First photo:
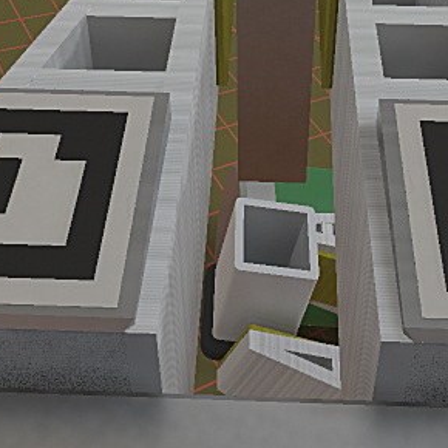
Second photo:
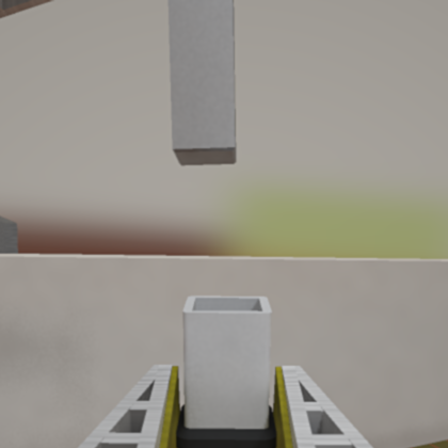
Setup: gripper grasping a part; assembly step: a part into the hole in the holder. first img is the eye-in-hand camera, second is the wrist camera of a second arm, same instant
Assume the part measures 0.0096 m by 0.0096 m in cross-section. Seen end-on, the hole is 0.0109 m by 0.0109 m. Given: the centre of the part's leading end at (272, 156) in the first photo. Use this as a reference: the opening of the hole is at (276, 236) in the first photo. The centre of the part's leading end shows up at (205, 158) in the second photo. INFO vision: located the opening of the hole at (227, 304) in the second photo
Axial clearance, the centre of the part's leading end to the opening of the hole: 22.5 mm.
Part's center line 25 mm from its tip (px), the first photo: (275, 28)
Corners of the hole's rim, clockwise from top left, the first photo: (243, 204), (307, 213), (310, 271), (243, 262)
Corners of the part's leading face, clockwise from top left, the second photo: (175, 152), (232, 150), (233, 164), (181, 165)
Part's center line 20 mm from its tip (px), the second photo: (202, 25)
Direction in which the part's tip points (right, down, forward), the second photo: [0.02, 0.99, 0.12]
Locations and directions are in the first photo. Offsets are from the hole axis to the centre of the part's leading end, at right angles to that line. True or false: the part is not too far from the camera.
True
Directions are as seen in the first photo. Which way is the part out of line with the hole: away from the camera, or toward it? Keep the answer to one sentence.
It is out of line toward the camera.
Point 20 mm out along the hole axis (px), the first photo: (304, 154)
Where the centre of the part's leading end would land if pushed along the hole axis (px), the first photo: (242, 252)
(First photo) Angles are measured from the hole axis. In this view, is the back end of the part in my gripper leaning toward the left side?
Yes
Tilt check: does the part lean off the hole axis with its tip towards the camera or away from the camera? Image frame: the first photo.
Away
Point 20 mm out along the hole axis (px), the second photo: (228, 174)
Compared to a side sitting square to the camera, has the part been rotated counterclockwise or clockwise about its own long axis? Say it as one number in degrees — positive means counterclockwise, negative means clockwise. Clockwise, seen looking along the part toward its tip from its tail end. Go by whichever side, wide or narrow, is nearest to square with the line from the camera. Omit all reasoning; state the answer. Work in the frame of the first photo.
0
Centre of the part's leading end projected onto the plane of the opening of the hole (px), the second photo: (206, 297)
